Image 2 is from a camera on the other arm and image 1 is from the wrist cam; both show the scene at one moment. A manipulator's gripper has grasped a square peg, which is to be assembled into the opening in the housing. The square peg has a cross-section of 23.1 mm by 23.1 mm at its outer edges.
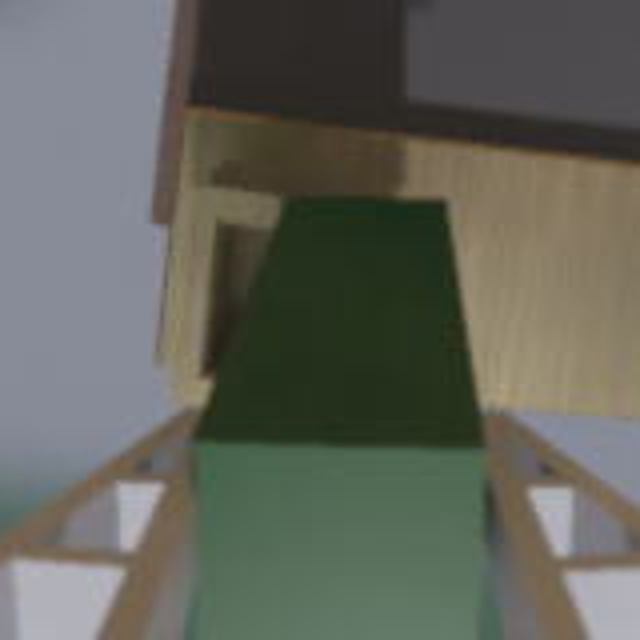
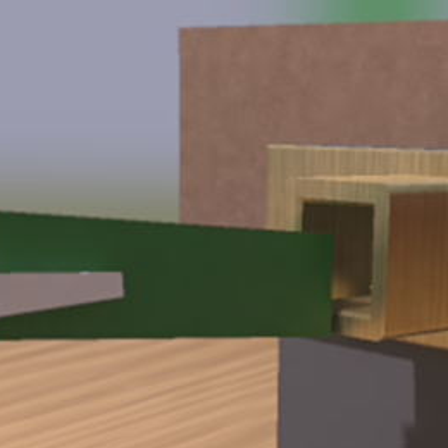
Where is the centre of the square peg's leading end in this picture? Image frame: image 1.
(365, 273)
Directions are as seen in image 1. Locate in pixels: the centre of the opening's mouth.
(290, 310)
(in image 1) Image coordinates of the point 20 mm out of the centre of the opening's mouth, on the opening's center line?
(284, 343)
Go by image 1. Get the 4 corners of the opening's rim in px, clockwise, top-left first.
(222, 223), (379, 244), (358, 394), (204, 374)
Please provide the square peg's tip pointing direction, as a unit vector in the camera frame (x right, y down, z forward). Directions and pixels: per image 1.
[0.03, -0.09, 1.00]
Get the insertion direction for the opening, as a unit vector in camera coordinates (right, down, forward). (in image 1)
[-0.01, 0.01, 1.00]
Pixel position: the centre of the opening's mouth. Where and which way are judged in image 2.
(332, 257)
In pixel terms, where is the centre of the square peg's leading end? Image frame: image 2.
(296, 286)
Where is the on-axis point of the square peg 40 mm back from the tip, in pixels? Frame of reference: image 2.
(158, 282)
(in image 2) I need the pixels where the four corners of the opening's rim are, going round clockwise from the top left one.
(299, 201), (371, 207), (367, 315), (296, 303)
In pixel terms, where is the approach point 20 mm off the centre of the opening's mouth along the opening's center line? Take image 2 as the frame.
(264, 262)
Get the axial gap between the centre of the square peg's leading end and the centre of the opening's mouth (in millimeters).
1.6 mm
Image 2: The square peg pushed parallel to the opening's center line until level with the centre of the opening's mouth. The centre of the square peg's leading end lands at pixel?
(301, 285)
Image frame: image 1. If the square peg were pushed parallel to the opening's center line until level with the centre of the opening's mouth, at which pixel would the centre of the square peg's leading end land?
(365, 270)
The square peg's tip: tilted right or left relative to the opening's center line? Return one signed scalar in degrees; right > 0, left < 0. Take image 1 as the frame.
2
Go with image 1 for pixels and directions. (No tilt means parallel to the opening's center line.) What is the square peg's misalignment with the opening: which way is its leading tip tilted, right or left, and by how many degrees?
Right, 2 degrees
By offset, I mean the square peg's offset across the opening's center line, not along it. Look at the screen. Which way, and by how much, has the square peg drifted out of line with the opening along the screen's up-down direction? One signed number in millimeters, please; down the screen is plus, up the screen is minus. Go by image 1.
-6.1 mm
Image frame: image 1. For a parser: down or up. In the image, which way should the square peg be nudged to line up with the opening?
down
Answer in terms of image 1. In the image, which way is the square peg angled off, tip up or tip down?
Tip up
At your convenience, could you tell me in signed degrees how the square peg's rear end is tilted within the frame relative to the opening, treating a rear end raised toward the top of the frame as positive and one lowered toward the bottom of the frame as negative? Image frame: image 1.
-5°
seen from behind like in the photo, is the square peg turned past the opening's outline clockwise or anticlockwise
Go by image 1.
anticlockwise
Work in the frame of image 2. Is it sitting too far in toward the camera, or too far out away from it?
Too far out away from it
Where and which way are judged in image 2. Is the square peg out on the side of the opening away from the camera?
Yes
